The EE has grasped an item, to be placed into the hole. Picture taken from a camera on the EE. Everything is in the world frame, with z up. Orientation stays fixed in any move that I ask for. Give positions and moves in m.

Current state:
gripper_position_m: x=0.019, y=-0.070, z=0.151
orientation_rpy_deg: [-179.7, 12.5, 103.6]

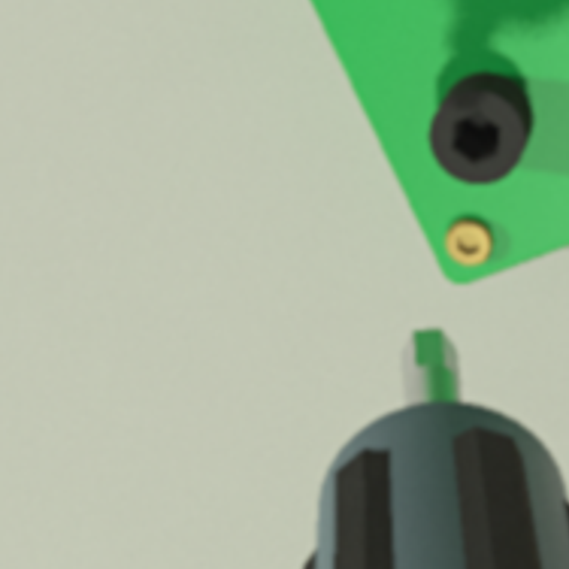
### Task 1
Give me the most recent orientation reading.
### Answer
[-179.7, 12.5, 103.6]

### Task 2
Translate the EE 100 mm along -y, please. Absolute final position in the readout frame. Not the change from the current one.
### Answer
x=0.019, y=-0.170, z=0.151
